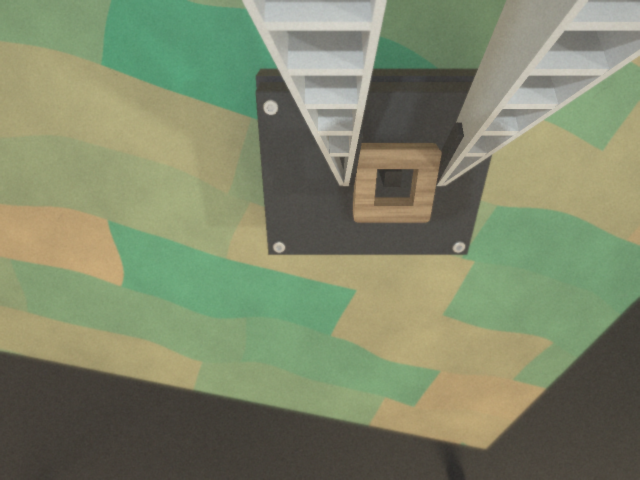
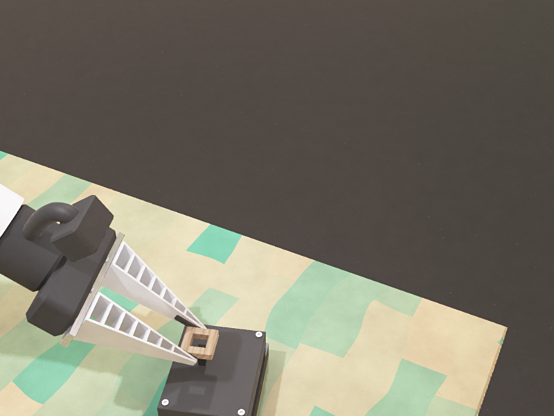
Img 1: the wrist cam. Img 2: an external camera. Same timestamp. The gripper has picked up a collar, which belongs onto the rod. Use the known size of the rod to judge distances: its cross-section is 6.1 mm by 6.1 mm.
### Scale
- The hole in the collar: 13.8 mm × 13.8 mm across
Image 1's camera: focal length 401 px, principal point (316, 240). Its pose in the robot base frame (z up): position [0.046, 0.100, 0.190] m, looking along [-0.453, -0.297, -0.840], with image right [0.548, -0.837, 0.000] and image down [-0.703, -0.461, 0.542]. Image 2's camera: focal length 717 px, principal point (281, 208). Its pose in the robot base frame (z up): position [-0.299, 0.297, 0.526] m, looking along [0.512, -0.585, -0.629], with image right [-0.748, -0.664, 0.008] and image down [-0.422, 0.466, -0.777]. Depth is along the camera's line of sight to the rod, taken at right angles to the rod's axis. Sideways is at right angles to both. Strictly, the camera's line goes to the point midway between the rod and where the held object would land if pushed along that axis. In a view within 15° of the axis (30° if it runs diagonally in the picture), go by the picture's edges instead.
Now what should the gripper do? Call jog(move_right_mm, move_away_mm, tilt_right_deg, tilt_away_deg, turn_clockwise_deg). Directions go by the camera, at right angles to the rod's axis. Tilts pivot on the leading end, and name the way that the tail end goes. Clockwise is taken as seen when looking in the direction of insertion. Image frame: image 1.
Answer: jog(0.2, 1.1, 0, 0, 0)
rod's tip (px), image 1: (393, 179)
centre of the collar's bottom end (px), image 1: (392, 180)
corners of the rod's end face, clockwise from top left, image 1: (385, 171), (402, 171), (400, 187), (383, 187)
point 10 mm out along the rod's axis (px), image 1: (397, 191)
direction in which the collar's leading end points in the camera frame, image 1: [0.00, -0.54, 0.84]
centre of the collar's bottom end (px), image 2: (199, 345)
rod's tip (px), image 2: (201, 347)
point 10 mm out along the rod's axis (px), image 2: (200, 339)
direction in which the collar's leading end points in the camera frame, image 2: [-0.01, 0.78, 0.63]
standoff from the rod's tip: 2.5 mm
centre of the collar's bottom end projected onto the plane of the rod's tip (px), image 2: (199, 347)
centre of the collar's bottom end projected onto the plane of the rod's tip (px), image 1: (391, 177)
